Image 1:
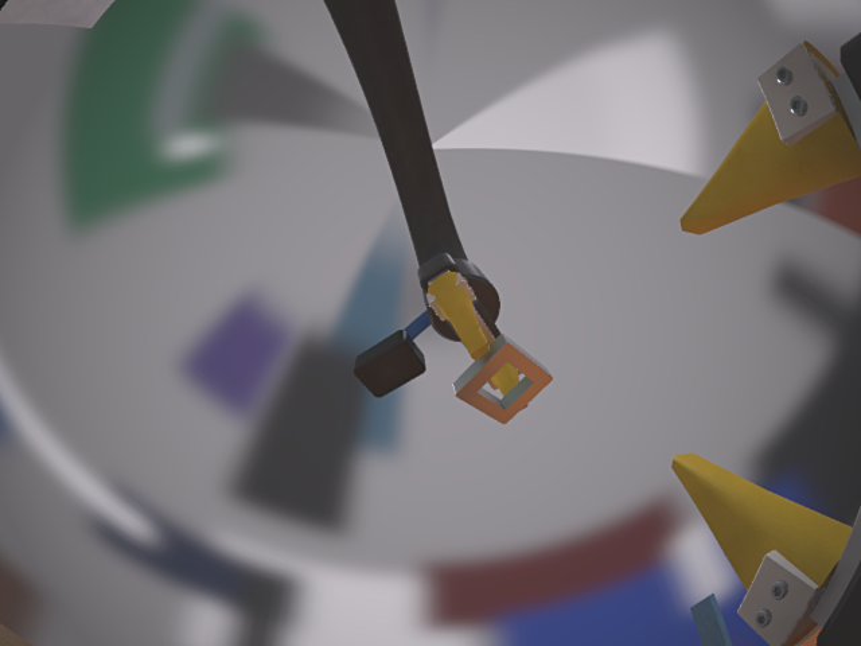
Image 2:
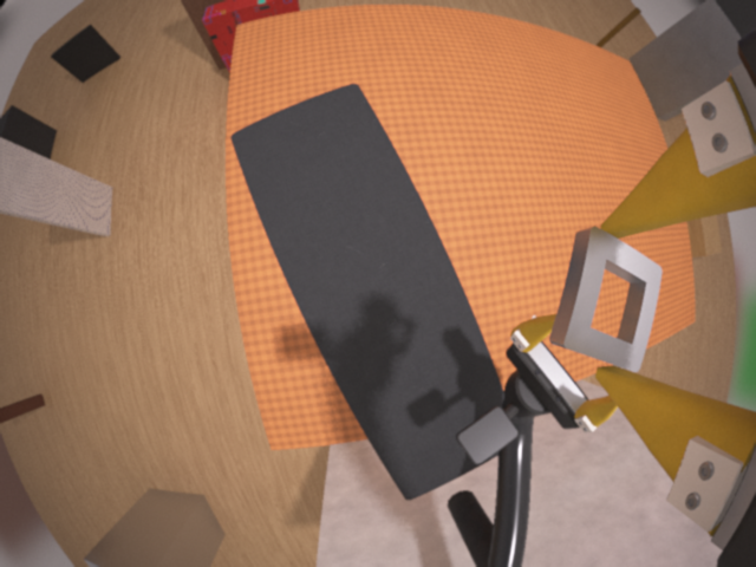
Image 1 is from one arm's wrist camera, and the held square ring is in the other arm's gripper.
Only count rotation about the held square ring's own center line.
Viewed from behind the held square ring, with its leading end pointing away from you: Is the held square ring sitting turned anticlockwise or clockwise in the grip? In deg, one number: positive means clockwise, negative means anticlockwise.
16
